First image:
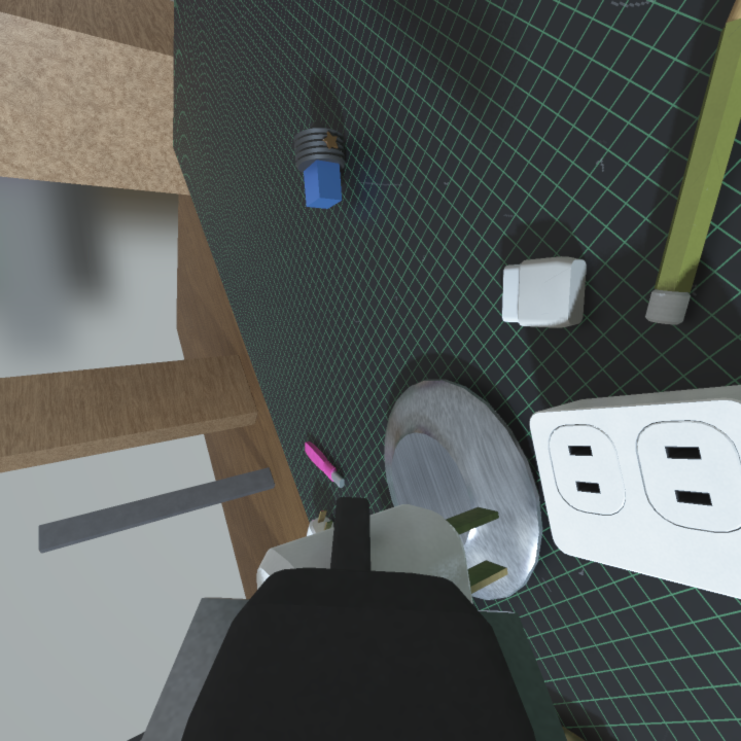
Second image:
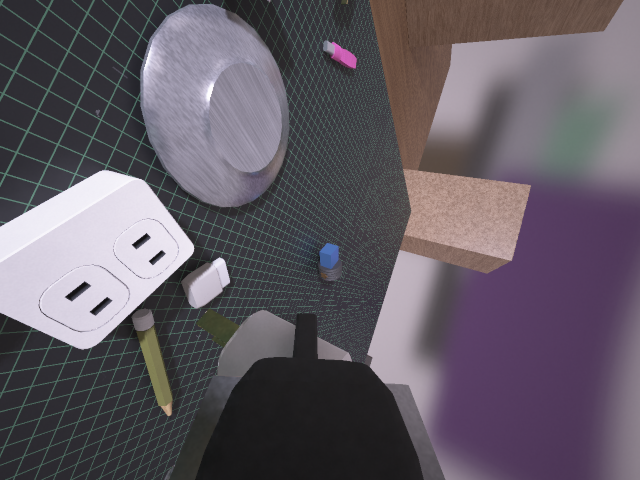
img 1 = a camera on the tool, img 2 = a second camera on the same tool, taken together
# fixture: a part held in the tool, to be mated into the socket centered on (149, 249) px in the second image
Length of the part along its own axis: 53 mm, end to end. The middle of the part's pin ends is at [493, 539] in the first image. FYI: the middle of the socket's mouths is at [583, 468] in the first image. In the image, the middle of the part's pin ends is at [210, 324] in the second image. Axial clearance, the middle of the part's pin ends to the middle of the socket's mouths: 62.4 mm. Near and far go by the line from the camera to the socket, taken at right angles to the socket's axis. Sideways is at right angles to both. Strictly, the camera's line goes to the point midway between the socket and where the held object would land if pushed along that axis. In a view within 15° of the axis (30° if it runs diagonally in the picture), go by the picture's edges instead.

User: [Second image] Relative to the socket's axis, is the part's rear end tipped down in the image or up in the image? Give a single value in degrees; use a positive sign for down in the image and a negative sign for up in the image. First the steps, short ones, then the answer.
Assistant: Tip at [210, 324]
20 mm back along its center line: [251, 350]
If it were straight, that would be at [251, 349]
The difference has a component of 0.7 px down in the image
At about 3.41 px/mm, that's 0.7 / 3.41 = 0.2 mm
Its rear end leans asin(0.2 / 20) = 1° that way, so its tip points up in the image
=> +1

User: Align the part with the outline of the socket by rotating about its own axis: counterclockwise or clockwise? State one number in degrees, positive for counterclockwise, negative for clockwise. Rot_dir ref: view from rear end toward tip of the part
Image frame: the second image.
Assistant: +2

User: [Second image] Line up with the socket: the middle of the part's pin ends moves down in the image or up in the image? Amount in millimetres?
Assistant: Up, 14.5 mm

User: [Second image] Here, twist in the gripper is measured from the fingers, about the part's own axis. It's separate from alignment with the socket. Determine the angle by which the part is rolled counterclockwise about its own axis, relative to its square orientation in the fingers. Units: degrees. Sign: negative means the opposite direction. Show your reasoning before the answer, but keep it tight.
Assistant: Across its tip, its midline runs from [204, 332] to [216, 317]
Square in the fingers, that would run from [203, 329] to [217, 320]
So it's rolled about 27° counterclockwise
=> +27

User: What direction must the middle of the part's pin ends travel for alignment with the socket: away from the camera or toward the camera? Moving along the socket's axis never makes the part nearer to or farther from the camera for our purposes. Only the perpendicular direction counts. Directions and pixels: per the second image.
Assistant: Away

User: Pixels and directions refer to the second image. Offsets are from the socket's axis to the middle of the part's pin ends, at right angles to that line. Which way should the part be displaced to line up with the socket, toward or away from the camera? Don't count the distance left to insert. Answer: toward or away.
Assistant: away

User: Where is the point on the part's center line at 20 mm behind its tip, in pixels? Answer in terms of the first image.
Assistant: [428, 568]

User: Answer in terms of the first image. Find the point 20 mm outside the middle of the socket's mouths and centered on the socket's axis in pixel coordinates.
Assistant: [548, 484]

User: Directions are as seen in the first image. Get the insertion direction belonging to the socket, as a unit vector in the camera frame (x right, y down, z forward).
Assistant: [0.84, -0.12, 0.53]

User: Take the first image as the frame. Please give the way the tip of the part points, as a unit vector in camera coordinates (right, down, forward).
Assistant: [0.84, -0.10, 0.53]

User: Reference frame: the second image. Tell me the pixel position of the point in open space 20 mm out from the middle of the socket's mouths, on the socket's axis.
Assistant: [173, 261]

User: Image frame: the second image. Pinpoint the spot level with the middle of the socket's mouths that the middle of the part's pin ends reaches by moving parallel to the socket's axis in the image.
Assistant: [122, 271]

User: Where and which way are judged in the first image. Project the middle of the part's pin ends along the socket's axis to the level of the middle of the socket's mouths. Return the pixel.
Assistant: [629, 472]

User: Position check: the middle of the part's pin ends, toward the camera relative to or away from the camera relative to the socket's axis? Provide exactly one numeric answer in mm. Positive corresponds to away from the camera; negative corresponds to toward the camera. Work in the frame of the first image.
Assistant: -13.4
